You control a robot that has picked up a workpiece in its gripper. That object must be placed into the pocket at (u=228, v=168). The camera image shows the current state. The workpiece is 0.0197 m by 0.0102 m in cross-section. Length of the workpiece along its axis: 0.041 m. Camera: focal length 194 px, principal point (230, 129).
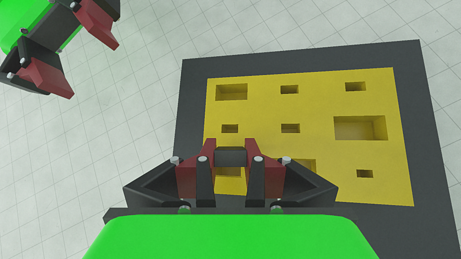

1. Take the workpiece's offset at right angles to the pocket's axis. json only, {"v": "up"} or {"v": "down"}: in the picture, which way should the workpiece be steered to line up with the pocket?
{"v": "down"}

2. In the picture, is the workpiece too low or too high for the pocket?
It's too high in the picture.

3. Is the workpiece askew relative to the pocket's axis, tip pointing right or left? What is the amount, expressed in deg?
Left, 11°

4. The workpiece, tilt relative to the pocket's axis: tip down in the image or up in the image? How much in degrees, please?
Up, 11°

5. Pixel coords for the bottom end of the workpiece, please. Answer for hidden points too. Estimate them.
(230, 152)

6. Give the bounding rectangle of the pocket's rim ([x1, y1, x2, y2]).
[215, 161, 240, 176]

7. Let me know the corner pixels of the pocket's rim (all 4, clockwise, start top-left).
(216, 161), (240, 162), (240, 176), (215, 175)

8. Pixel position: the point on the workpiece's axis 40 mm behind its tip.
(230, 158)

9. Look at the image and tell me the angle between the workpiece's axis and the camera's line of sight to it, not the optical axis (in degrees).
5°

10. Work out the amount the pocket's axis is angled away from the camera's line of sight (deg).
12°

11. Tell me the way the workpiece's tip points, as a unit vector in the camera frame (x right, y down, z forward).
[0.00, 0.03, 1.00]

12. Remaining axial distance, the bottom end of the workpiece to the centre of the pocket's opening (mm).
Can't tell exactly when looking along the axis: about 0 to 11 mm. A side view would help.

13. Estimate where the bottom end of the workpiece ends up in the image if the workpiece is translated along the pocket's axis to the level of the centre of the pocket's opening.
(231, 153)
